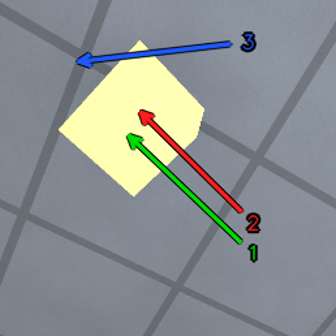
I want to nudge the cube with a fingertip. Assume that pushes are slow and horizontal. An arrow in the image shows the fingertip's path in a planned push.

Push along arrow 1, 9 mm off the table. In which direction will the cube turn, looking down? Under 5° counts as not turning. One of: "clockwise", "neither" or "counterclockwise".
clockwise
